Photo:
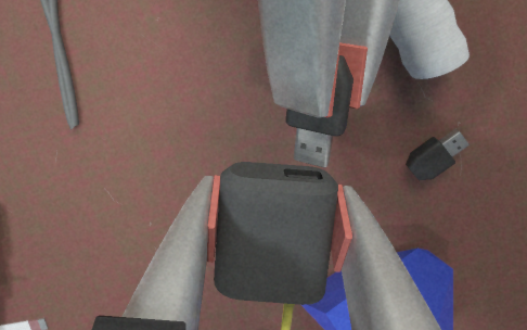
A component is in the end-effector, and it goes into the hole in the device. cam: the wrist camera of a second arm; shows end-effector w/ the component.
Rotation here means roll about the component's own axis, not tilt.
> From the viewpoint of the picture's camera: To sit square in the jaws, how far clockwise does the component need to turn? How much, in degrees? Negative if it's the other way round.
22
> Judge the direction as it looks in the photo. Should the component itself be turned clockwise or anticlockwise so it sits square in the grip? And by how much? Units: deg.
clockwise, 22°
